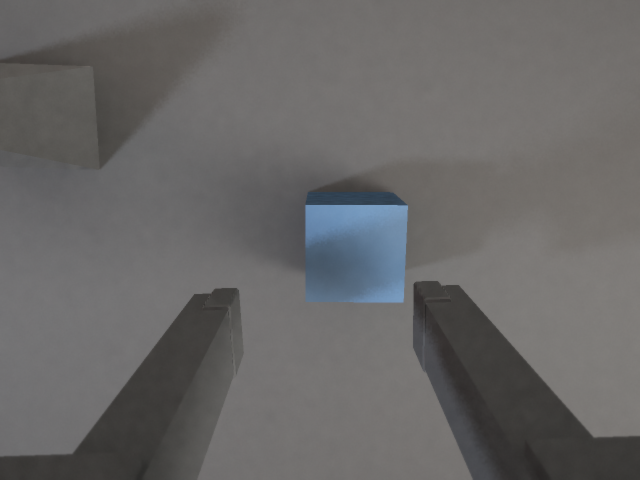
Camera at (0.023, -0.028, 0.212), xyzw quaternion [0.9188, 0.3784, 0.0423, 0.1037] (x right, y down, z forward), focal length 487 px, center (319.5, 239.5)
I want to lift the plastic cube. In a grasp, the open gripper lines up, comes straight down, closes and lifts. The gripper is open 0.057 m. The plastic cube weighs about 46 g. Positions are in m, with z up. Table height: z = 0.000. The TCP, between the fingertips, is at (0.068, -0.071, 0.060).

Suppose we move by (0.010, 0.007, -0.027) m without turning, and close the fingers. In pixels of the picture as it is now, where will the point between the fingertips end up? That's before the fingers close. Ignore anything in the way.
(356, 297)

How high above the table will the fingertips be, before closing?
0.033 m

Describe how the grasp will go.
It's held firmly, and lifts cleanly.

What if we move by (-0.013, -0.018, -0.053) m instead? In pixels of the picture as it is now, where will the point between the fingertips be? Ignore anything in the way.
(275, 279)

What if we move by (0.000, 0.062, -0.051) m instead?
(432, 171)

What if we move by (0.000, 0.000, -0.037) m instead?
(325, 284)
